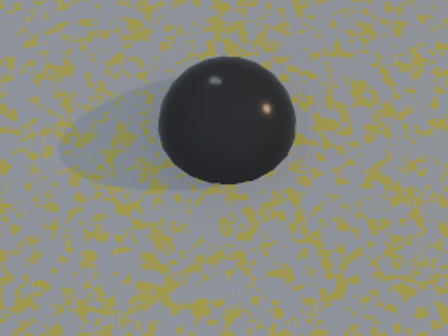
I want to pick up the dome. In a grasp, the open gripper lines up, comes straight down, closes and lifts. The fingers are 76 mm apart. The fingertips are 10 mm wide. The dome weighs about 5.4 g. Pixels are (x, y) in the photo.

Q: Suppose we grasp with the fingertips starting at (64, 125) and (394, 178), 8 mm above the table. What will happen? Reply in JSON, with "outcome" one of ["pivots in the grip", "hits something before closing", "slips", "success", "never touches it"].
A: {"outcome": "slips"}
